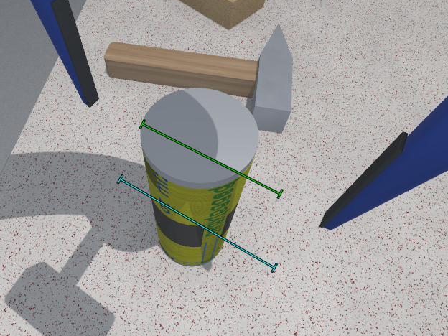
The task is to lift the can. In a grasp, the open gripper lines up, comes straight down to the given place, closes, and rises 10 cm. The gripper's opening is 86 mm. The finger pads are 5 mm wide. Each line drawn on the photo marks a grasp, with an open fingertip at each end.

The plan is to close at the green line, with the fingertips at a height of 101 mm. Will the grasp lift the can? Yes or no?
Yes
